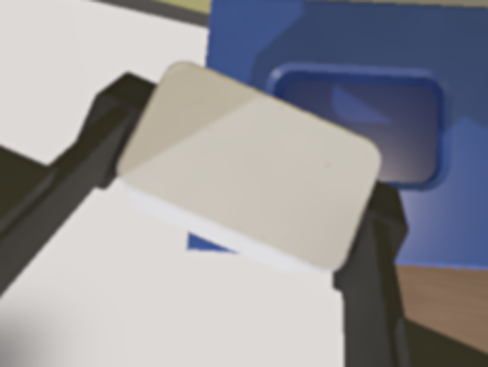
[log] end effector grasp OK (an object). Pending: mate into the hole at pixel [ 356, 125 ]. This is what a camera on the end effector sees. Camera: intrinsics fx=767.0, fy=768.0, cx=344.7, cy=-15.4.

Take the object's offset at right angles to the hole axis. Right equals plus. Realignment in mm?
29.9 mm
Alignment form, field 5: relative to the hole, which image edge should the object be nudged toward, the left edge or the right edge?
Right edge
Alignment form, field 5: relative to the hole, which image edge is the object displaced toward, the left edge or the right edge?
Left edge
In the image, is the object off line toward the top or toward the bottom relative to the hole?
Toward the bottom
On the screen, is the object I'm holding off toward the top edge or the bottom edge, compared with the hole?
bottom
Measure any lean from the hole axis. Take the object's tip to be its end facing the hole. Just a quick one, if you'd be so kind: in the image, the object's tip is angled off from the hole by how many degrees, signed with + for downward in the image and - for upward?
+7°
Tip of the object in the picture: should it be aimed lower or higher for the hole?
higher
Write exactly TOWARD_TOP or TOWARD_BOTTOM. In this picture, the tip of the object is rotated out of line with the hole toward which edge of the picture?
TOWARD_BOTTOM
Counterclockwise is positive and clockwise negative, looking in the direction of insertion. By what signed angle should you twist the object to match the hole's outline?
+19°
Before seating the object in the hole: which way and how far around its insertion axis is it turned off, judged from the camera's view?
clockwise 19°
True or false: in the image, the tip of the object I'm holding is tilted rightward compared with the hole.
False
